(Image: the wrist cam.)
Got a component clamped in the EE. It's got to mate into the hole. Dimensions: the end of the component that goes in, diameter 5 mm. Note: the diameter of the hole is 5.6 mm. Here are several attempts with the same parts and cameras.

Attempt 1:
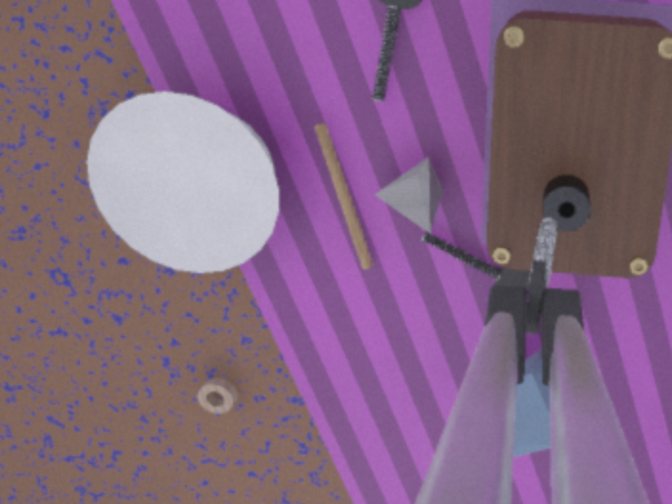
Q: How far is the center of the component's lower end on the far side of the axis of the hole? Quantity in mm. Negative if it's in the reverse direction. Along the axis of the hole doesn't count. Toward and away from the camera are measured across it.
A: -0.2
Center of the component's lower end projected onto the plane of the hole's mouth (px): [549, 209]
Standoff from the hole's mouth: 11.9 mm

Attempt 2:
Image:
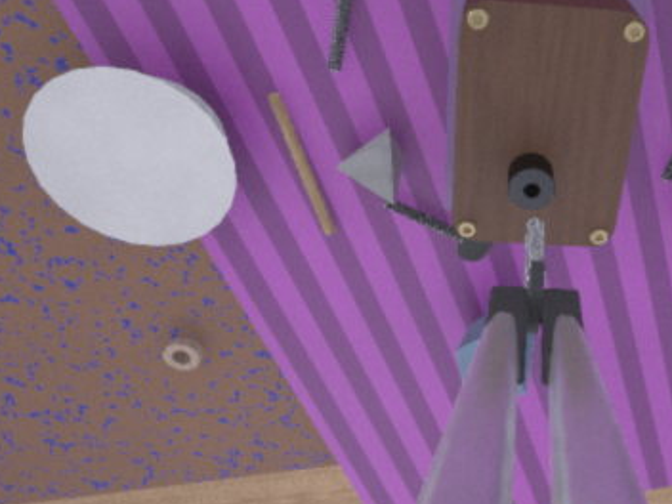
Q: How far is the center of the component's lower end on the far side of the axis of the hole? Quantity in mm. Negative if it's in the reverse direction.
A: 1.5
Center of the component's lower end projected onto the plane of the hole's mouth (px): [532, 194]
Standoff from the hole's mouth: 17.6 mm

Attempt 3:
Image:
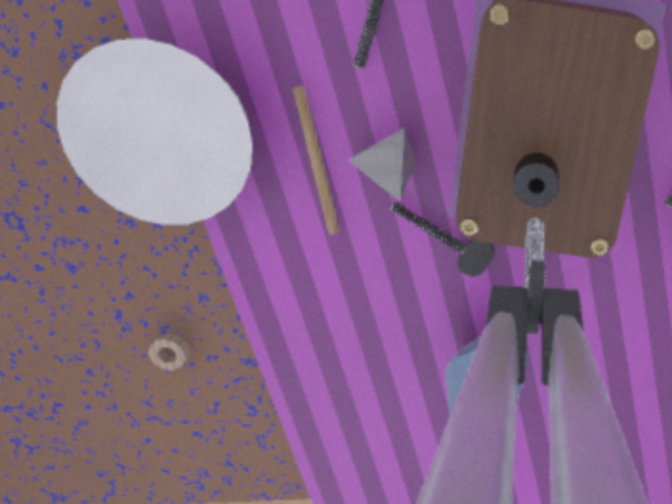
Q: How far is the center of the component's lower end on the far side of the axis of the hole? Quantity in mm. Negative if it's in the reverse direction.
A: 4.2
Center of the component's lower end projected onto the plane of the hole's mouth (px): [535, 197]
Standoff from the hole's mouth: 21.5 mm

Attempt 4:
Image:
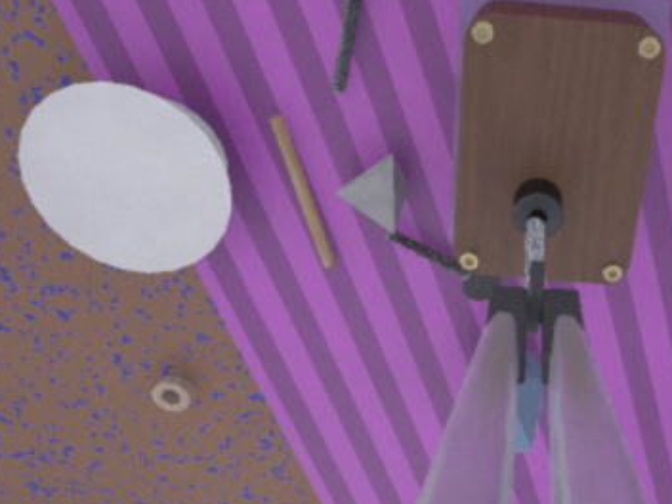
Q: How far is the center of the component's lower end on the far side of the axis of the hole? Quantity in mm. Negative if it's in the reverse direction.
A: 2.1
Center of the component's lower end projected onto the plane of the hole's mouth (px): [535, 224]
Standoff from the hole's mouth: 0.9 mm

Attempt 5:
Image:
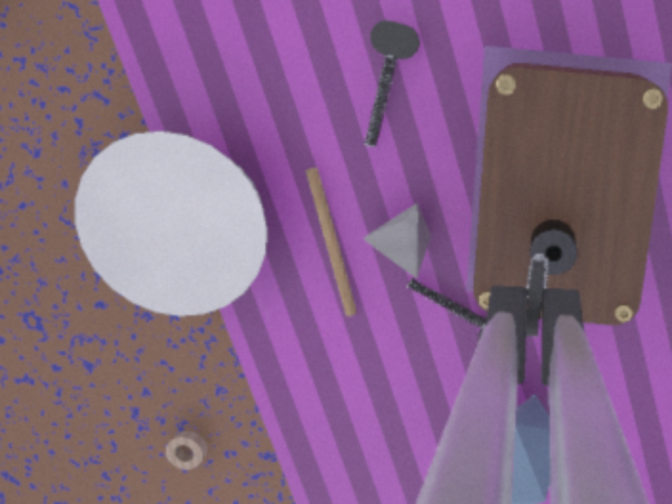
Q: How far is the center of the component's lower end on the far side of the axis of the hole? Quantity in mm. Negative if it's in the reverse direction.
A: -1.9
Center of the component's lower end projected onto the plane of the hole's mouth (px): [539, 247]
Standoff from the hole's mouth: 11.6 mm

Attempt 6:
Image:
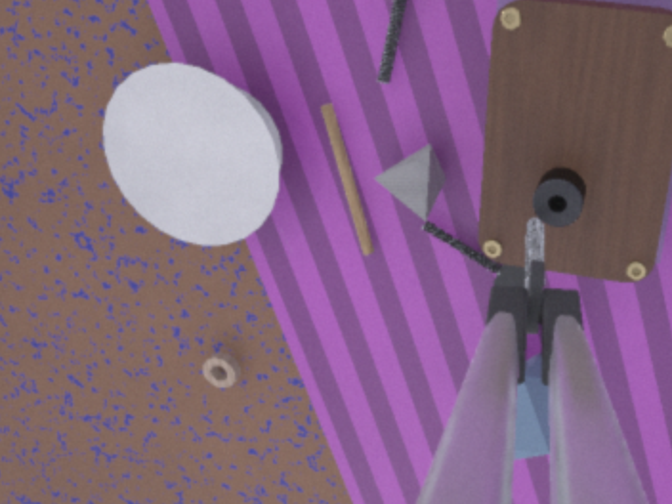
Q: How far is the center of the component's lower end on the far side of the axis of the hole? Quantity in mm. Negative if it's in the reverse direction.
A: 7.4
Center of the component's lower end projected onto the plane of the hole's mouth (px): [536, 221]
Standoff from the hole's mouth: 3.0 mm

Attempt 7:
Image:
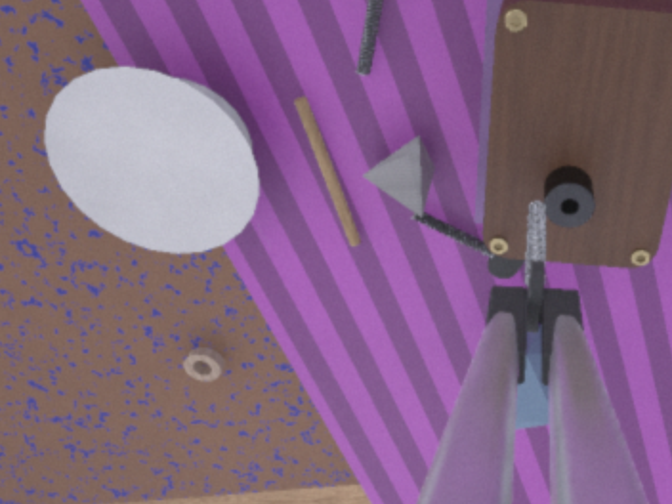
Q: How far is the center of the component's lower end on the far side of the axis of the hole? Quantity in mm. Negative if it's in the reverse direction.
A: -1.2
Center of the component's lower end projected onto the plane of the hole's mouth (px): [537, 204]
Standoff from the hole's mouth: 2.1 mm
